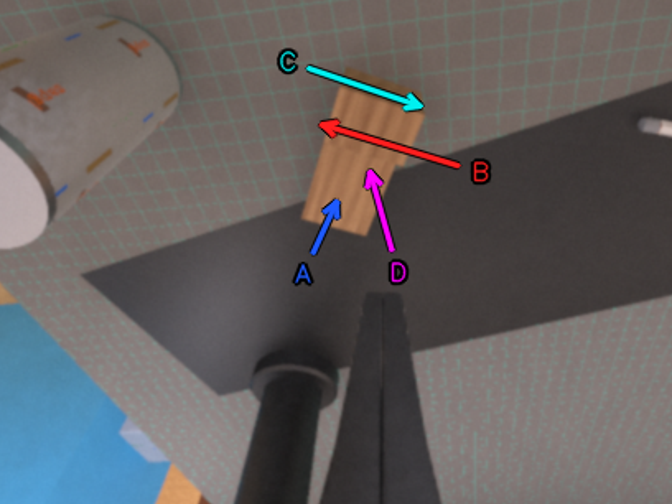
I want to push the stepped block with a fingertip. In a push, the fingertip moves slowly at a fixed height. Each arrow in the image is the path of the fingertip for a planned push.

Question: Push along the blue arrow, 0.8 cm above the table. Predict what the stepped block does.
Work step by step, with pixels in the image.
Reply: The push goes from (313, 252) to (336, 202).
In the image, it goes mostly up.
The center of mass is at (362, 147).
The push's line passes through the center of mass.
Pushing up, through the center of mass, slides it with almost no turn.
Answer: It slides along with almost no turn.
